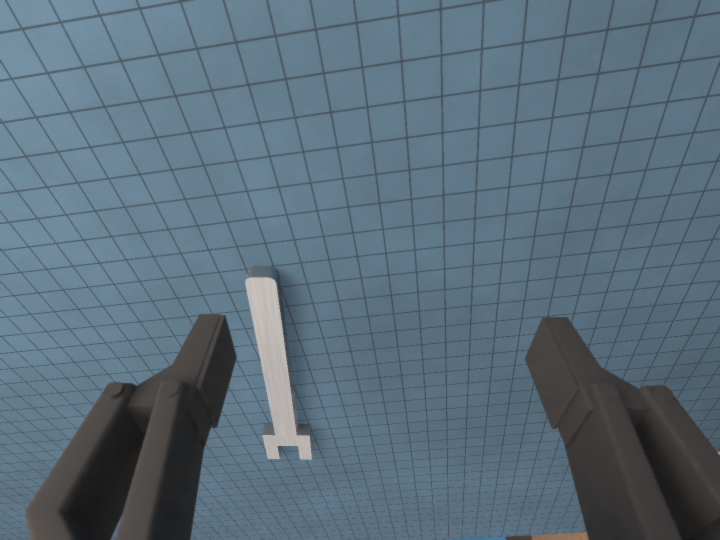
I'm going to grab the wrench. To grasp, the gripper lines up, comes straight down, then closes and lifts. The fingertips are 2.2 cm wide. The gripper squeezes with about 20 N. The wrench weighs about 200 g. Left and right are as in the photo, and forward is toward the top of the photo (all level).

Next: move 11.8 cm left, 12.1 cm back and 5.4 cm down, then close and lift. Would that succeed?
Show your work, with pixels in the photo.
Open fingertips: [102, 401] and [269, 402]
Their height above the table: 0.5 cm
Way in: a finger hits the wrench at [271, 415].
Answer: No.

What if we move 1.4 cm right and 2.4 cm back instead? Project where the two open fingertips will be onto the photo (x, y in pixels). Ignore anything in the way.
[280, 378] and [552, 380]

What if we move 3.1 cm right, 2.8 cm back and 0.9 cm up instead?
[322, 405] and [601, 406]
